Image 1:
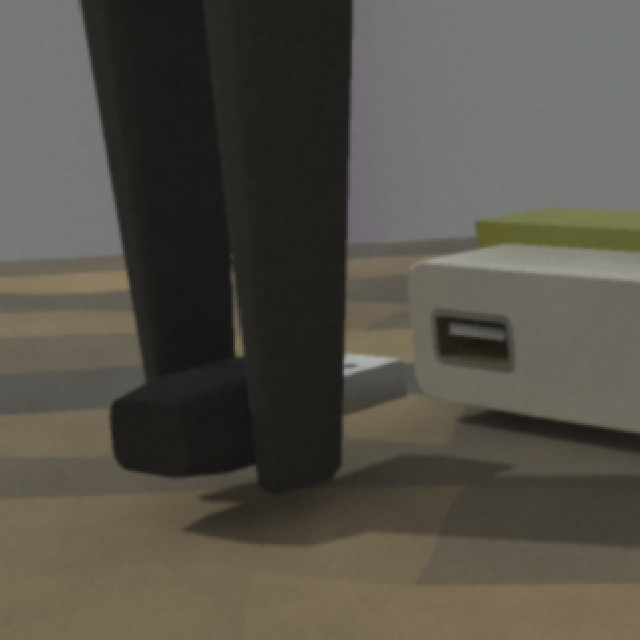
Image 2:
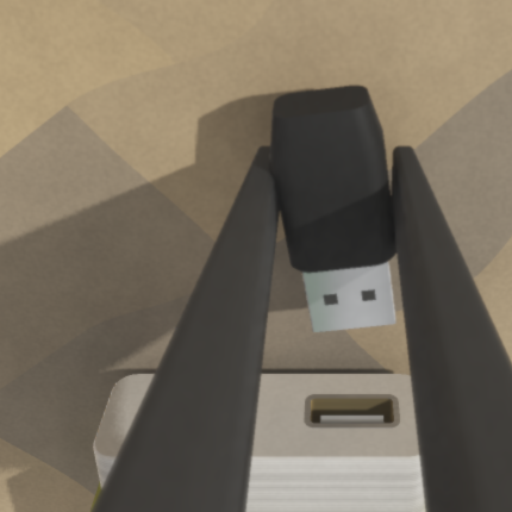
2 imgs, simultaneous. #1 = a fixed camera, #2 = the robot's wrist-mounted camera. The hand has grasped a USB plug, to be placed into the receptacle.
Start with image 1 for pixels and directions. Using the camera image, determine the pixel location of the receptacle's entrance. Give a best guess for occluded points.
x=472, y=340
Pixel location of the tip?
x=367, y=374
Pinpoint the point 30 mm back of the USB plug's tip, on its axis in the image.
x=178, y=429
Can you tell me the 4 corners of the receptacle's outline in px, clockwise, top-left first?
x=435, y=315, x=506, y=323, x=510, y=366, x=439, y=356
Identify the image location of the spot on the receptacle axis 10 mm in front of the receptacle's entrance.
x=410, y=354
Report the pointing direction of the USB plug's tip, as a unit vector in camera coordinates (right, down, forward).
[0.71, -0.08, 0.70]
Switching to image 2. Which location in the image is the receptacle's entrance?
x=352, y=410
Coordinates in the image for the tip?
x=354, y=319
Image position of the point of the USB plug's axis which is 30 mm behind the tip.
x=325, y=133
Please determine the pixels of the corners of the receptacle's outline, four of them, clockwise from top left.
x=311, y=398, x=392, y=398, x=394, y=423, x=310, y=423
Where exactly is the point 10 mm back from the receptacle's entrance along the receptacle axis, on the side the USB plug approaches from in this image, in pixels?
x=352, y=360
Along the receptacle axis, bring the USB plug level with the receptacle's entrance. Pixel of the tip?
x=353, y=405
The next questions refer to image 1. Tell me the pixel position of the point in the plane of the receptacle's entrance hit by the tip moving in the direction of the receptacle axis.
x=471, y=348
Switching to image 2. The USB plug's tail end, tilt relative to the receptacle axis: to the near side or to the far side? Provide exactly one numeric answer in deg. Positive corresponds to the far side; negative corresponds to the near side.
0
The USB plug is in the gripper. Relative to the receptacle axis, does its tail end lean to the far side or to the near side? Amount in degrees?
0 degrees
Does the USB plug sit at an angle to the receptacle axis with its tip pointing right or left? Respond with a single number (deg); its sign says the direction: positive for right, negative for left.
+8
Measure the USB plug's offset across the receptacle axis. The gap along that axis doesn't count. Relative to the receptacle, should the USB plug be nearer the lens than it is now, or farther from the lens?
Nearer
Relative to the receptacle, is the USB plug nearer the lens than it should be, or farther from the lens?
Farther
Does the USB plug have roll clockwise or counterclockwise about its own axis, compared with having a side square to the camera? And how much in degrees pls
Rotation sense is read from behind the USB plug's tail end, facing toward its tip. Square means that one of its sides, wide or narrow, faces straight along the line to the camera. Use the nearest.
clockwise, 4 degrees
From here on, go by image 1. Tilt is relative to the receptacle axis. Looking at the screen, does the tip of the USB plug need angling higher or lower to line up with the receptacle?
Lower
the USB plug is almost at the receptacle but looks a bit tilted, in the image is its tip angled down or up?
its tip is angled up.
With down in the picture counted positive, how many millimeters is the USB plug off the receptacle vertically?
1.0 mm
